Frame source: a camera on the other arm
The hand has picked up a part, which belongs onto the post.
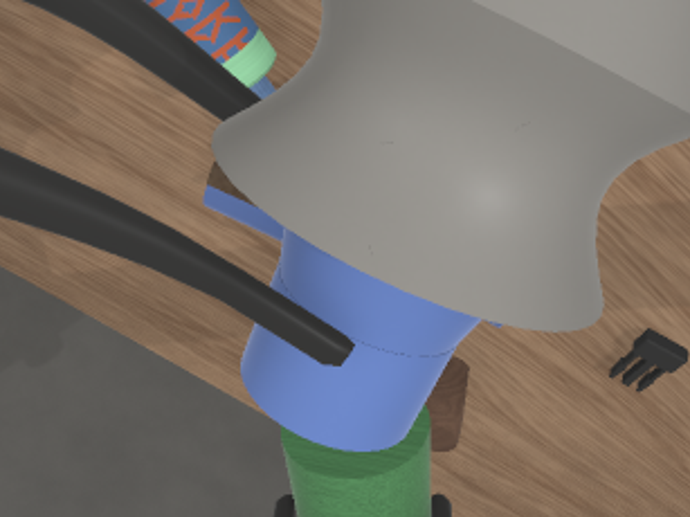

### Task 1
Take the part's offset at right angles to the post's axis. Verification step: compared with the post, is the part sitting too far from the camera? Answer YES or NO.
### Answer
YES
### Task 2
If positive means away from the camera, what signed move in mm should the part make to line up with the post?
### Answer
-1.3 mm
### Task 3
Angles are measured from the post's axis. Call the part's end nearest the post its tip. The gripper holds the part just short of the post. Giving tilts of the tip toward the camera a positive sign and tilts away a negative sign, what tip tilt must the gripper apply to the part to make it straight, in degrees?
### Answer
-4°
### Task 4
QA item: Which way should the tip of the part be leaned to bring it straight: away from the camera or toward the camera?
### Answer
The tip should be leaned 4° away from the camera.
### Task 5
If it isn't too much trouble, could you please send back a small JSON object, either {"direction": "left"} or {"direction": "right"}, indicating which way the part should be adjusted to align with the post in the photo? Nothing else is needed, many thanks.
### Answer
{"direction": "right"}
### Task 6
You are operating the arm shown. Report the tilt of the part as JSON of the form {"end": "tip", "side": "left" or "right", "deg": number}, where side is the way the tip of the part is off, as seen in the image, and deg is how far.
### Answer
{"end": "tip", "side": "left", "deg": 27}
